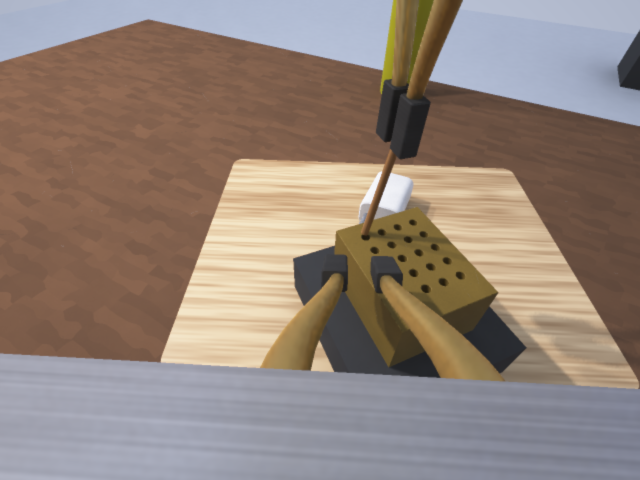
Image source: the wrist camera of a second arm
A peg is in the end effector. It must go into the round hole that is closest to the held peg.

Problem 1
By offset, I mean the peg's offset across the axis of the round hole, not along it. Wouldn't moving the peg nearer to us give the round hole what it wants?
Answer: Yes
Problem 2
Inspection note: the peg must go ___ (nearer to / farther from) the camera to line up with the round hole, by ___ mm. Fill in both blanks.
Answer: Nearer to, 2.4 mm
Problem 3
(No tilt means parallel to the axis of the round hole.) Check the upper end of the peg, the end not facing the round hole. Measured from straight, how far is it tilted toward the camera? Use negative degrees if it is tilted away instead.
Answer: -8°
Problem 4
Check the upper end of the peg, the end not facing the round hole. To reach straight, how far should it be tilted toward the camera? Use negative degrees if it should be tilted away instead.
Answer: 8°
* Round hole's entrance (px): [365, 237]
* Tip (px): [364, 232]
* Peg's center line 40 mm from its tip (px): [388, 166]
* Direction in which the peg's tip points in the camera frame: [-0.19, 0.75, 0.64]
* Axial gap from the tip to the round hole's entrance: 0.0006 m
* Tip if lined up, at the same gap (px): [365, 236]
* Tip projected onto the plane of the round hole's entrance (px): [364, 233]
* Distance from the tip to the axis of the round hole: 0.0026 m
